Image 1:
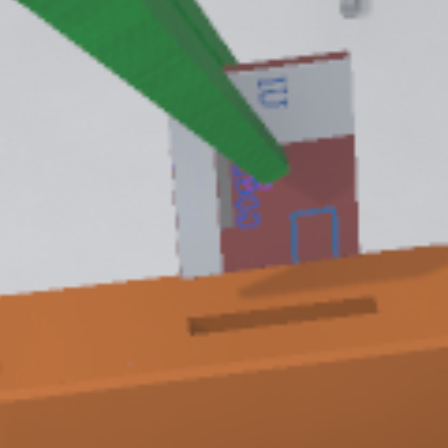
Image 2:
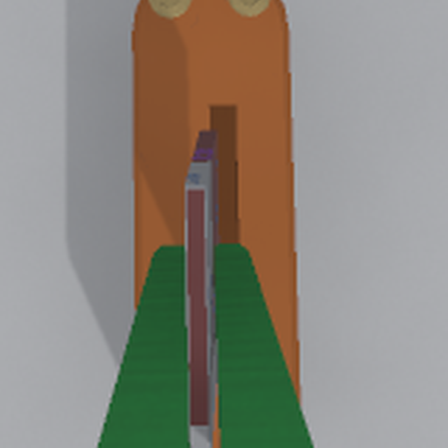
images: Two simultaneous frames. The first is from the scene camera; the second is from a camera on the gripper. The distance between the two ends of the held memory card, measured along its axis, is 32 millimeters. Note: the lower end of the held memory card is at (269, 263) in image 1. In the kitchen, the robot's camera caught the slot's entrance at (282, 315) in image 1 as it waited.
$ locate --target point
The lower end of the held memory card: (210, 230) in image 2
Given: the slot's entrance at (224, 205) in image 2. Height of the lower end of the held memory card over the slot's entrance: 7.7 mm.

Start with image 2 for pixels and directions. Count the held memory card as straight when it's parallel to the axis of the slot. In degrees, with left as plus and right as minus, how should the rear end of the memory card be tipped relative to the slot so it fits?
-2°

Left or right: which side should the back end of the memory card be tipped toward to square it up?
Right

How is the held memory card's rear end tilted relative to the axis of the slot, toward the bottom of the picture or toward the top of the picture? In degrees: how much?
Down, 1 degree

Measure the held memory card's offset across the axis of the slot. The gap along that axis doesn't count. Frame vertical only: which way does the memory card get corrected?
Toward the top

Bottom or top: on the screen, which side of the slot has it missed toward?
bottom
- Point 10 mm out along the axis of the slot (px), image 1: (281, 257)
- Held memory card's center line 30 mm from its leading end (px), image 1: (259, 78)
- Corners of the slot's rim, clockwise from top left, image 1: (187, 318), (374, 295), (378, 312), (190, 335)
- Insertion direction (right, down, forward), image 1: [-0.02, 0.86, 0.50]
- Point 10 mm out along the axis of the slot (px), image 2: (225, 223)
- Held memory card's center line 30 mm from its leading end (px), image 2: (198, 311)
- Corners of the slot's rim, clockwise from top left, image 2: (209, 105), (235, 104), (240, 308), (213, 309)
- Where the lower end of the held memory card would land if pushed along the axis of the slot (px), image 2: (210, 217)
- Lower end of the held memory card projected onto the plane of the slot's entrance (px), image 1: (270, 307)
